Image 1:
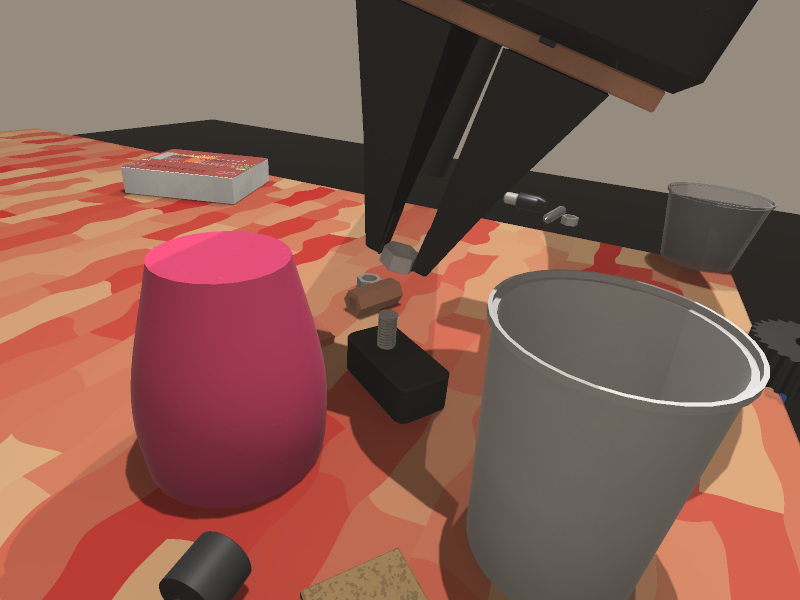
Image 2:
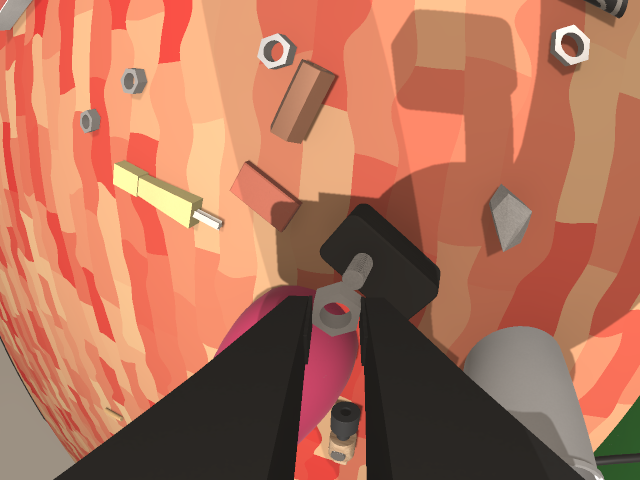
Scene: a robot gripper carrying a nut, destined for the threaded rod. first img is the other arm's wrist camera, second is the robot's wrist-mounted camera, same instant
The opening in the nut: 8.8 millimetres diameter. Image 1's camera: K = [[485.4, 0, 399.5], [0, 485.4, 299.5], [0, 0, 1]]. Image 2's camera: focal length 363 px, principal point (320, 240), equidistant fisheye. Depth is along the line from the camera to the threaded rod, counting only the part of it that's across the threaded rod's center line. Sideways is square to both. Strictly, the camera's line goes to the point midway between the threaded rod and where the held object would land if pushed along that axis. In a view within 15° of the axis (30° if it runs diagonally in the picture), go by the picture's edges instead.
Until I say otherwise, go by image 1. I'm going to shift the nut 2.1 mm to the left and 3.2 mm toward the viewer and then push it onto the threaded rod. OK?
Not yet. Tilt the nut's rear end 13° to the left and 4° away from the viewer, pivoting on its leading end. Then make that move, and guide it straight on.
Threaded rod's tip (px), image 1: (388, 313)
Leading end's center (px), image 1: (397, 265)
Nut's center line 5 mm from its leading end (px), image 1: (401, 254)
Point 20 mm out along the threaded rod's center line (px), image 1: (391, 268)
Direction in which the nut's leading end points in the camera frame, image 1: [-0.29, 0.82, 0.50]
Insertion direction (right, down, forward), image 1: [-0.07, 0.89, 0.46]
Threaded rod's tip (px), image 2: (352, 280)
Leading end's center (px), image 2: (337, 302)
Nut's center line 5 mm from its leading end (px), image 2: (336, 312)
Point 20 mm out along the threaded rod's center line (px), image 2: (334, 312)
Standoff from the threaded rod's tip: 20.0 mm
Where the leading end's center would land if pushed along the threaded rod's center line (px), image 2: (355, 271)
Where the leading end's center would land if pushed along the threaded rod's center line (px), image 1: (393, 310)
